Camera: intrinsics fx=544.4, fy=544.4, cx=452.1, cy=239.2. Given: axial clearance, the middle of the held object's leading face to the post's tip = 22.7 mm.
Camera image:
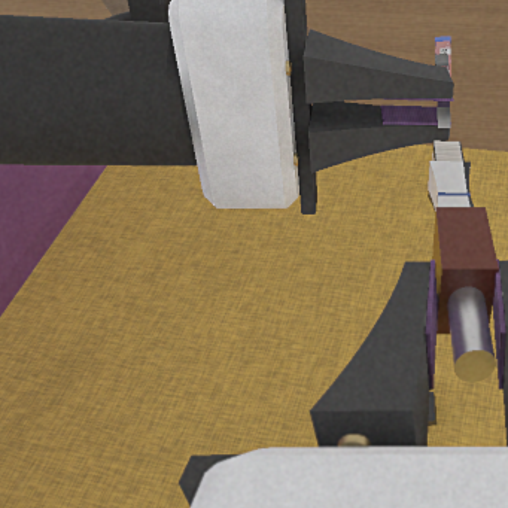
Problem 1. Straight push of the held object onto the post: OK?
Not yet. Tilt the held object's rear end 3.6° left and 4.1° closer to the camera, pivoting on its leading end. Turn it 5.3° counterclockwise, as seen from its rear end. Move the held object 0.5 mm left and 5.1 mm closer to the camera. Then guide it straight on.
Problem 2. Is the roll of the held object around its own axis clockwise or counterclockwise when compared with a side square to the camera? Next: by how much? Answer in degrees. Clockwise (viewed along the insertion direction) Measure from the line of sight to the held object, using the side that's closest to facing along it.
10.7° clockwise
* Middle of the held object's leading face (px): (445, 157)
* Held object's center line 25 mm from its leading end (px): (451, 198)
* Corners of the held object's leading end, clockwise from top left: (433, 140), (461, 141), (458, 173), (431, 173)
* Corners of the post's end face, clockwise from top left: (437, 107), (450, 107), (450, 128), (437, 128)
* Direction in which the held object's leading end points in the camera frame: [-0.08, -0.63, 0.77]
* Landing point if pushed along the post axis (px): (445, 130)
